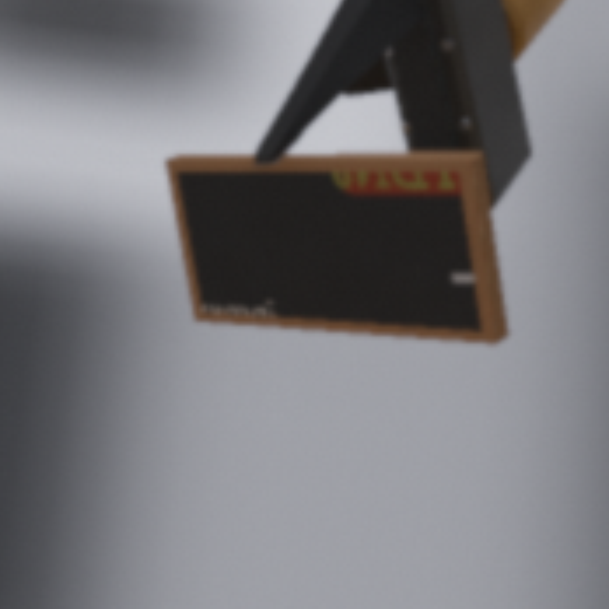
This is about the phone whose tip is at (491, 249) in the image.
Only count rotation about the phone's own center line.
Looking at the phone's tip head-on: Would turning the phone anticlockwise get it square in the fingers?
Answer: yes
